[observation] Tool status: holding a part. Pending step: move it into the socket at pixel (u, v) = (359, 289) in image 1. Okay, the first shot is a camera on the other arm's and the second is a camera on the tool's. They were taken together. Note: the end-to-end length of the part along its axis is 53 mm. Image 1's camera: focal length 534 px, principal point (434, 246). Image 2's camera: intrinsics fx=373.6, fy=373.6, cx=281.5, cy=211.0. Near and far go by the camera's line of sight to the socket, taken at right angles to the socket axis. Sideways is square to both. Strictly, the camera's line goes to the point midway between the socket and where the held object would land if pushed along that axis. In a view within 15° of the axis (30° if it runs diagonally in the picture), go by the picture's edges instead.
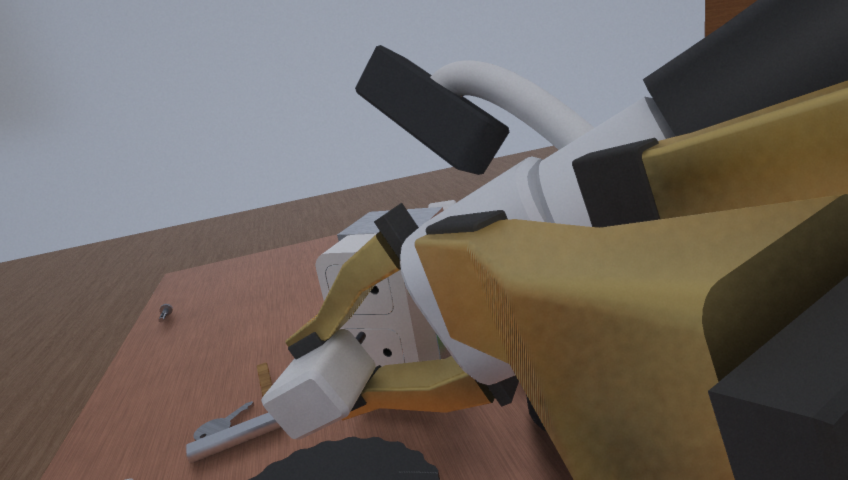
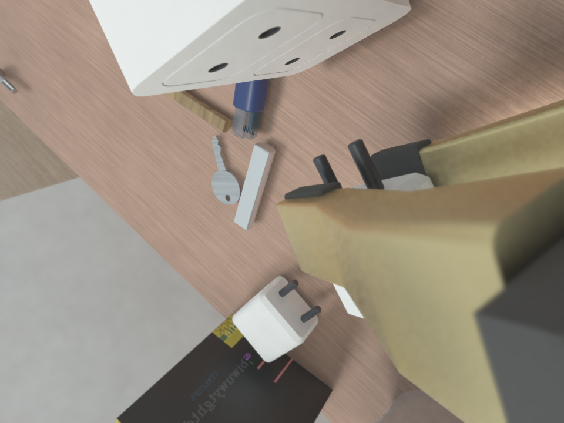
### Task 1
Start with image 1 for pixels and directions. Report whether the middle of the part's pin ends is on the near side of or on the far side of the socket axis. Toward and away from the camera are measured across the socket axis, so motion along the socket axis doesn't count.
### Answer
Far side
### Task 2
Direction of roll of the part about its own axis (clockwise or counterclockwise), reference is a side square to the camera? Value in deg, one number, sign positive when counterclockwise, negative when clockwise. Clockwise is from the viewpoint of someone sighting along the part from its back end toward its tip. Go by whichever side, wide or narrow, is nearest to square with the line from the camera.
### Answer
-20
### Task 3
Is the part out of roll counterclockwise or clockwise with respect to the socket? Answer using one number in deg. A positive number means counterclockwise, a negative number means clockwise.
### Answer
+27
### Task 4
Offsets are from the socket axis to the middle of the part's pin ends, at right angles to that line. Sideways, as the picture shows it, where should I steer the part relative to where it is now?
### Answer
Further left
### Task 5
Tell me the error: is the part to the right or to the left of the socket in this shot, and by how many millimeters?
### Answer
To the right, 15.7 millimeters
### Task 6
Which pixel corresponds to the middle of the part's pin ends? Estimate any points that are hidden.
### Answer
(349, 342)
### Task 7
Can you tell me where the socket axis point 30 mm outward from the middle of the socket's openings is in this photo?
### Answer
(333, 314)
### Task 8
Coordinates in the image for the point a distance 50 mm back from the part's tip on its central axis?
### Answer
(305, 404)
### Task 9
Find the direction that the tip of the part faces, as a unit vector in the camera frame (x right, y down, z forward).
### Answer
[0.23, -0.38, 0.90]
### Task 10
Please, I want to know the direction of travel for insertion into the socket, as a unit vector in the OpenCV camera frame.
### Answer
[0.31, -0.35, 0.88]
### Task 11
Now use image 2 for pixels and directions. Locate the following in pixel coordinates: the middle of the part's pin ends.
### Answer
(334, 149)
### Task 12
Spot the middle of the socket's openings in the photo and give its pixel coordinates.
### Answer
(242, 51)
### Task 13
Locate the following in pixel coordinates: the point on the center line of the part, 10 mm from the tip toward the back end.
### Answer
(349, 180)
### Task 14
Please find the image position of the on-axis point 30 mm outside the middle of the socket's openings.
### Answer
(286, 159)
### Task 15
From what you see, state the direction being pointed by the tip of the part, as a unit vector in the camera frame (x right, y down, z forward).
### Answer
[-0.45, -0.88, -0.14]
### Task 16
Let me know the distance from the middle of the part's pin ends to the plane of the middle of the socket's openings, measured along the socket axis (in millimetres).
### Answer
32.9 mm
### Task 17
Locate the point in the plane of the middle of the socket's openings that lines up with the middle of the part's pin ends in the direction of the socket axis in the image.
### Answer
(292, 37)
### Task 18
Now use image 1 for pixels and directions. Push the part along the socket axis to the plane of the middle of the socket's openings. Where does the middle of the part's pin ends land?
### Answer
(375, 312)
